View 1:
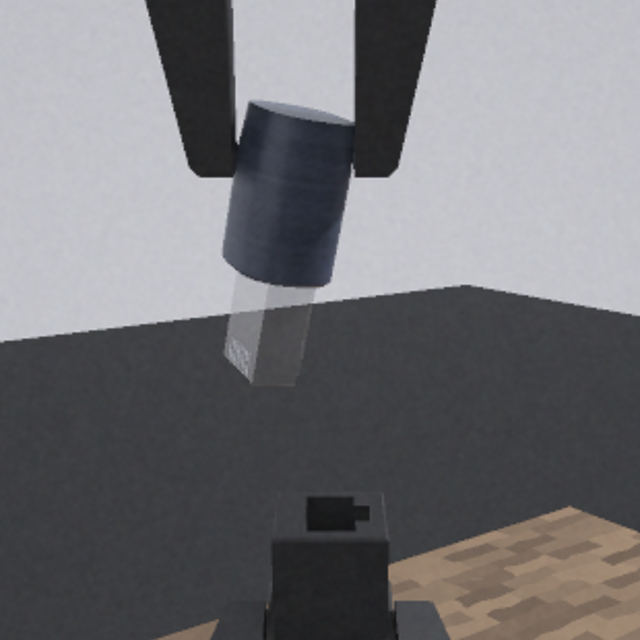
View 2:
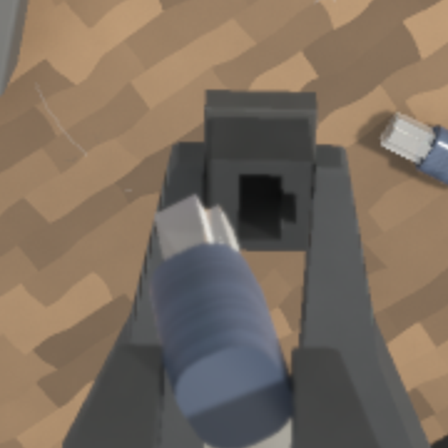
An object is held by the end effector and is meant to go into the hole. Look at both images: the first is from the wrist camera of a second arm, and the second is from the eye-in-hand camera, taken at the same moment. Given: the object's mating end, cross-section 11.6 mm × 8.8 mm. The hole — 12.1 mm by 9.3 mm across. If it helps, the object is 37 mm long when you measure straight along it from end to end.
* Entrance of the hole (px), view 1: (330, 513)
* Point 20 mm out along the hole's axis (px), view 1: (330, 381)

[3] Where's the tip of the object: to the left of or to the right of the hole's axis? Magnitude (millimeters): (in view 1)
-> 10.2 mm left

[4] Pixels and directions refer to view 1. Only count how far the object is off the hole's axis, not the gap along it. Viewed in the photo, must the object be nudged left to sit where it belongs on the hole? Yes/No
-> No
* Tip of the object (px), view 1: (258, 370)
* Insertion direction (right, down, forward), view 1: [0.00, 0.94, 0.33]

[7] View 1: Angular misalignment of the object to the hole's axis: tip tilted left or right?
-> Left

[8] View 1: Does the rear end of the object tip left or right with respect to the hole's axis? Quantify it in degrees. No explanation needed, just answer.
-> 10° right
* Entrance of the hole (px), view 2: (260, 207)

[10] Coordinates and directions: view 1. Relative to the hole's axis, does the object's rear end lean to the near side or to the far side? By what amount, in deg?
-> 2° to the near side

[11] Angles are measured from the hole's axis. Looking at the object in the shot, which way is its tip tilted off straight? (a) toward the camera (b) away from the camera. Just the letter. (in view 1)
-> b
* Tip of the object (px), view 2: (191, 233)
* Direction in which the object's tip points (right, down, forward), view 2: [-0.18, -0.47, 0.86]
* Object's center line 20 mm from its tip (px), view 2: (213, 316)
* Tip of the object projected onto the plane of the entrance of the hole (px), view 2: (195, 169)

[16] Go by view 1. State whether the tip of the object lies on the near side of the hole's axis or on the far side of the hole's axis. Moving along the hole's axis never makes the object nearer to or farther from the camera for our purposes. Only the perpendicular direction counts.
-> Far side
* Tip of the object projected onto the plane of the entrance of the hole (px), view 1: (261, 494)

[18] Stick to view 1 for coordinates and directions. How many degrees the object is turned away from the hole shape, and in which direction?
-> 25° counterclockwise

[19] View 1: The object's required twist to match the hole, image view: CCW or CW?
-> CW
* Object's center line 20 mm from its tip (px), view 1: (281, 235)
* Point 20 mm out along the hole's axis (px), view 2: (262, 275)
